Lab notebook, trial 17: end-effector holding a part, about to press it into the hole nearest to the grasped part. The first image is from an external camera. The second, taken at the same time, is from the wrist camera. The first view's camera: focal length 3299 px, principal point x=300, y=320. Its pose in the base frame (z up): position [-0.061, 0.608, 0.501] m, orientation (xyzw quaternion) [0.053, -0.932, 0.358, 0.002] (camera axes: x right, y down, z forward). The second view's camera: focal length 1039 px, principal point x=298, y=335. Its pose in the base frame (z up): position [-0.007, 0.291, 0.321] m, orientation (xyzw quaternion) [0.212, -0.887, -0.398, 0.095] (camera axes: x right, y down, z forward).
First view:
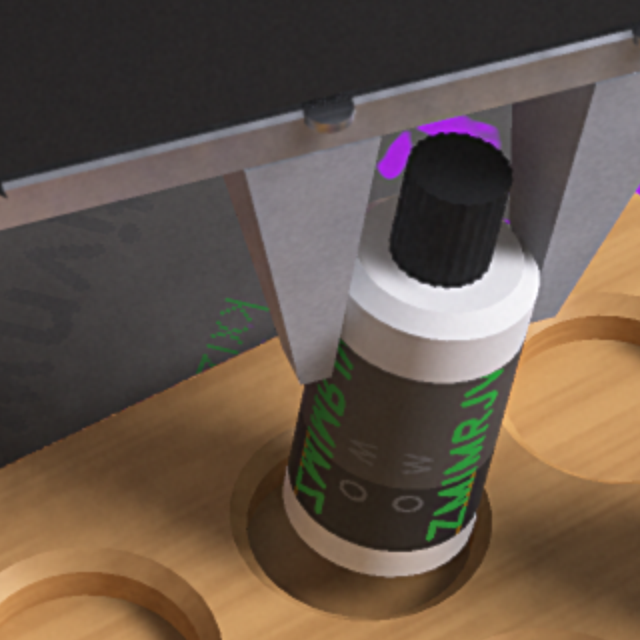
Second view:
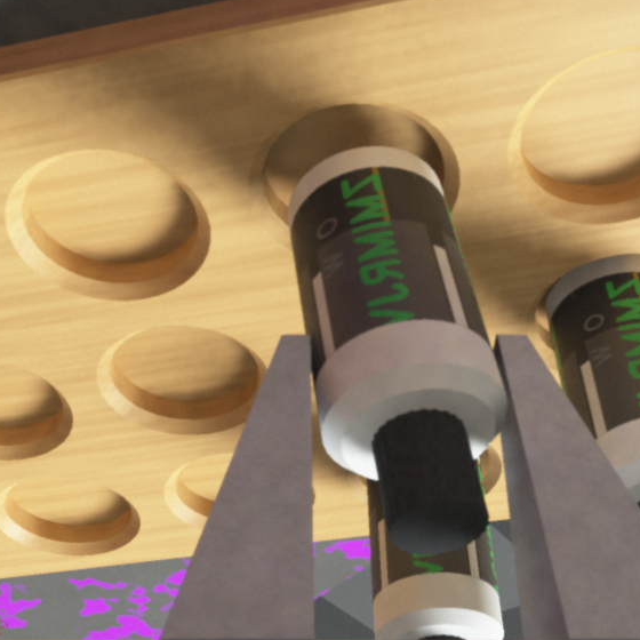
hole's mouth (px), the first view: x=360, y=515
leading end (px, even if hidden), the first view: x=376, y=513
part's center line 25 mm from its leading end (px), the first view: x=412, y=362
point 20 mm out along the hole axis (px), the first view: x=371, y=401
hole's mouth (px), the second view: x=353, y=188
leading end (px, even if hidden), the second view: x=362, y=199
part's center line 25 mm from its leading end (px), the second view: x=393, y=329
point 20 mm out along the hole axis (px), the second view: x=359, y=289
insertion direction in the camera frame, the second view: [0.00, -0.75, 0.66]
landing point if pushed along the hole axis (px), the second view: x=362, y=194
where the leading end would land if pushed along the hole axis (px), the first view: x=375, y=519
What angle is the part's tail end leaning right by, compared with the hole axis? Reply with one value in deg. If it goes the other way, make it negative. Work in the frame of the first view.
6
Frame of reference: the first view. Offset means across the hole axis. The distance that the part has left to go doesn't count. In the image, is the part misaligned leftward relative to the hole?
No
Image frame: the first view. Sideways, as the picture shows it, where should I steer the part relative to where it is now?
Further left
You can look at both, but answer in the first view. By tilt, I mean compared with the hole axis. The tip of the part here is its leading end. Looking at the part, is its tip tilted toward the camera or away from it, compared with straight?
toward
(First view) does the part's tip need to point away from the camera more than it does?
yes
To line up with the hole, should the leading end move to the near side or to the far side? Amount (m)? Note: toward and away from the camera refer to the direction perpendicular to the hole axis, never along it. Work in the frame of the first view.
0.0005 m to the far side
